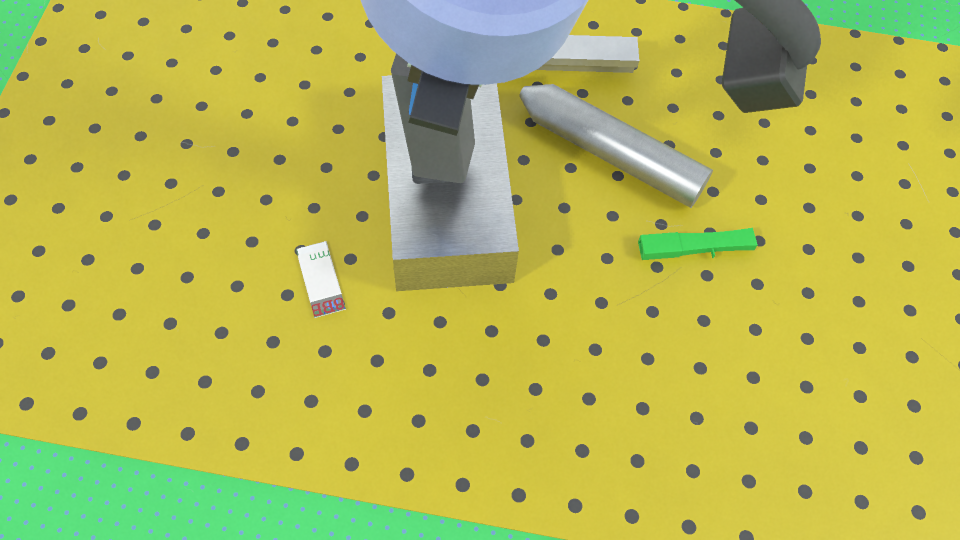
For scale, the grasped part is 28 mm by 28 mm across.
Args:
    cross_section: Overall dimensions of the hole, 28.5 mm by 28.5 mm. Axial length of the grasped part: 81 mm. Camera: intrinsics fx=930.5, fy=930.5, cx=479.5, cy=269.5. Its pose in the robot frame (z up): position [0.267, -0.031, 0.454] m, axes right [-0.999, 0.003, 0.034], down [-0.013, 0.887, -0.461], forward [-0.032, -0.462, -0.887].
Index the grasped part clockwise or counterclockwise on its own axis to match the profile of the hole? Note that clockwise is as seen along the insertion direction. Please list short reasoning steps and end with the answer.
Across its tip, its midline runs from (418, 153) to (470, 161)
Matched to the hole, that would run from (417, 160) to (470, 154)
So it's rolled about 18° clockwise
Final answer: Counterclockwise
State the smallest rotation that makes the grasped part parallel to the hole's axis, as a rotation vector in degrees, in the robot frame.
[0, -5, 0]
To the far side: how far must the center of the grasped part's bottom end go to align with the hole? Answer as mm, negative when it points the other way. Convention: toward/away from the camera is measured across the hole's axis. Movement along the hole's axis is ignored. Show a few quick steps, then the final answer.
Tip at (444, 157), hole at (437, 160)
Gap along the axis ≈ 13.4 mm
Pushed straight in, it lands at (444, 171)
Its miss has a component of 11.6 px to the near side
Scale that way ≈ 1.56 px/mm
Offset = 11.6 / 1.56 = 7.4 mm
Final answer: 7.4
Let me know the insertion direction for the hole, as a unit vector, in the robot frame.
[0.00, 0.00, -1.00]
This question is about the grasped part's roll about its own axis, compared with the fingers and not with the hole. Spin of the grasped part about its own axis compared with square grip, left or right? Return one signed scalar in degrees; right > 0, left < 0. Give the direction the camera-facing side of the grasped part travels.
0
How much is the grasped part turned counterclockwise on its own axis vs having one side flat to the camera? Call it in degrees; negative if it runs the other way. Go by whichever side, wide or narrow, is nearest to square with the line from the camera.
-21
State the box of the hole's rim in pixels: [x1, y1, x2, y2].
[409, 136, 466, 184]
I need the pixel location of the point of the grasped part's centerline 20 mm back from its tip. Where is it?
(440, 135)
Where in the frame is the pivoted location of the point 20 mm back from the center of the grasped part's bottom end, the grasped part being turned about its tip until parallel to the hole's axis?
(444, 135)
